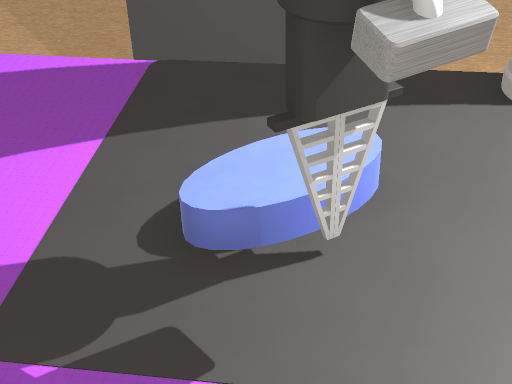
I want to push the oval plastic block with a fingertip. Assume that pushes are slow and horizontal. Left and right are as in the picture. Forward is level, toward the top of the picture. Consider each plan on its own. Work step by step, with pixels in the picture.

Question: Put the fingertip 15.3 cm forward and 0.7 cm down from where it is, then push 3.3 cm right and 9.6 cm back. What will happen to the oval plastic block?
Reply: Center of mass: [285, 184]
Path: [316, 129] to [369, 193]
Looking along the push, its line passes 5.9 cm left of the center of mass.
Pushing on the left turns it clockwise.
Answer: It slides, and turns clockwise by about 35° (seen from above).

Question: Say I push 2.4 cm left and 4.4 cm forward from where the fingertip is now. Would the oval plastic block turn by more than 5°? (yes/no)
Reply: Center of mass: [285, 184]
Path: [331, 235] to [292, 198]
Looking along the push, its line passes 0.2 cm left of the center of mass.
That leaves almost no lever to turn it.
Answer: no

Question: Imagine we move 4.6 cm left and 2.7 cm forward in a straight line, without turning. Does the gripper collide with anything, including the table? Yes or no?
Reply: Path of the gripper's tip: [331, 235] to [262, 213]
Height above the table: 1.4 cm to 1.4 cm
After 2.7 cm, a finger hits the oval plastic block at [307, 194].
Answer: Yes

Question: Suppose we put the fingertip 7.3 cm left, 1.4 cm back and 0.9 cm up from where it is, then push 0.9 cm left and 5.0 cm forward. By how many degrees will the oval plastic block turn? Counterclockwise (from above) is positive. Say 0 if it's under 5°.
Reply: Center of mass: [285, 184]
Path: [220, 240] to [209, 196]
Looking along the push, its line passes 5.7 cm left of the center of mass.
Pushing on the left turns it clockwise.
Answer: -20

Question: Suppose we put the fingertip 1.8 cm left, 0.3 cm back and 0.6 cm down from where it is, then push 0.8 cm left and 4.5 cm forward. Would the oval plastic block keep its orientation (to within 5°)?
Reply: Center of mass: [285, 184]
Path: [303, 245] to [289, 206]
The line of the push goes through the center of mass.
That leaves almost no lever to turn it.
Answer: Yes
